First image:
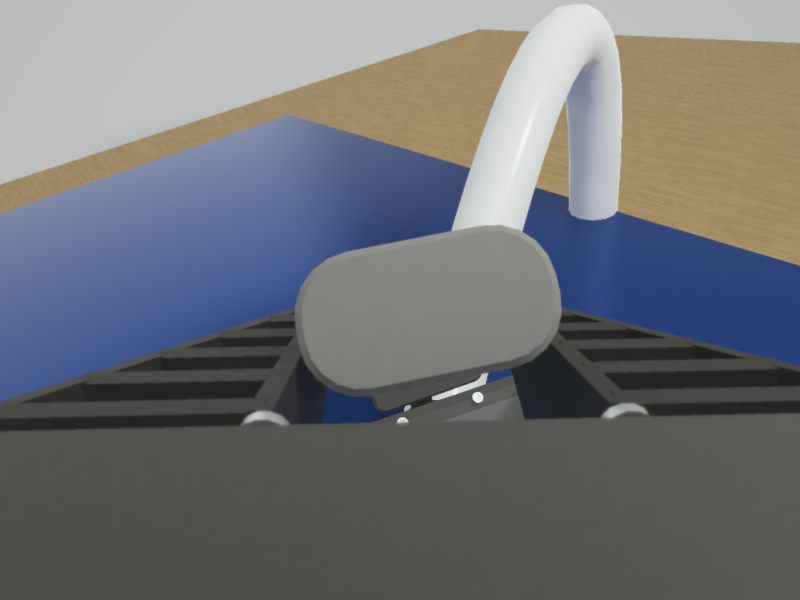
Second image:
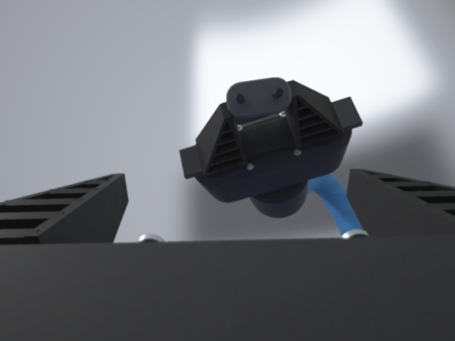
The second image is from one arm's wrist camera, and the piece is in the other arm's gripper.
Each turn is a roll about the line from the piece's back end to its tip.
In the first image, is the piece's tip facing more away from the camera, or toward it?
away

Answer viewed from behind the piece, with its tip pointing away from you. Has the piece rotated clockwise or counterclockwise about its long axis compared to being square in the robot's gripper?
counterclockwise

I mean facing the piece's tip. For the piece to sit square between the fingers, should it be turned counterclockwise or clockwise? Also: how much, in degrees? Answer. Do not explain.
10.1° counterclockwise

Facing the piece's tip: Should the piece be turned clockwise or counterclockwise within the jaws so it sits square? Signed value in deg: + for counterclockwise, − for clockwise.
+10.1
